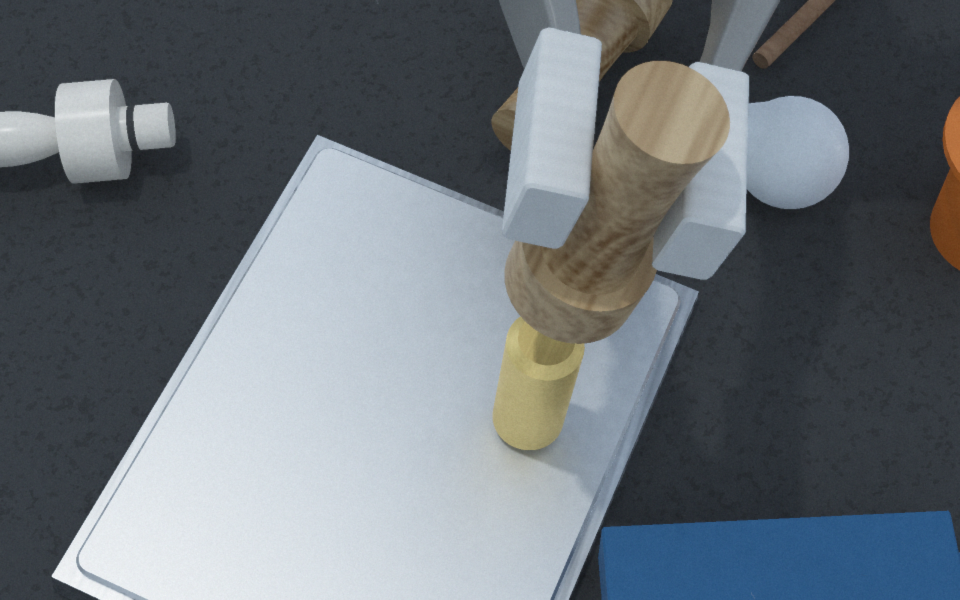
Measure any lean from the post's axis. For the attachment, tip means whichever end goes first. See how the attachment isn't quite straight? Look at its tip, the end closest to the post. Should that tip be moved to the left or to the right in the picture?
Right

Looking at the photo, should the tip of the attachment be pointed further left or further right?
It should be pointed further right.

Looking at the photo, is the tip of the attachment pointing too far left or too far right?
It's pointing too far left.

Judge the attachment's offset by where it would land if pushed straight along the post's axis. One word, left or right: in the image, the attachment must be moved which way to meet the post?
left
